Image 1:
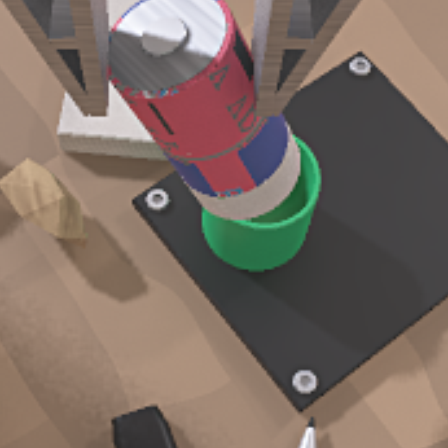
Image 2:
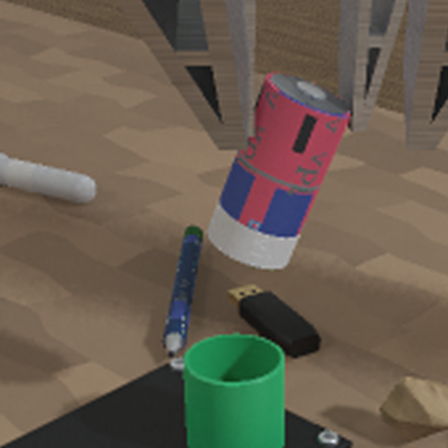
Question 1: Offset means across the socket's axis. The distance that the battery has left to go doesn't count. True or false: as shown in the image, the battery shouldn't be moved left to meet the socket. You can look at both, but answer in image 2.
False
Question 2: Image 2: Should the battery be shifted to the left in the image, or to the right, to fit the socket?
It should be shifted to the left.
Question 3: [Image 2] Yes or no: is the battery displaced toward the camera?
No
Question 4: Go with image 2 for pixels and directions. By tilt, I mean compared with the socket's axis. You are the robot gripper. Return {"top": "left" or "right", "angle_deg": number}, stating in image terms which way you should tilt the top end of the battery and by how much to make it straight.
{"top": "left", "angle_deg": 21}
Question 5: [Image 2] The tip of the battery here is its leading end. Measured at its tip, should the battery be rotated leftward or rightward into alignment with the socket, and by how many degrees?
Rightward, 21°
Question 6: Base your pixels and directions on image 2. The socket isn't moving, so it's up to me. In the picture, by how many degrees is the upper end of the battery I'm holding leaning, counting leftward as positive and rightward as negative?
-21°
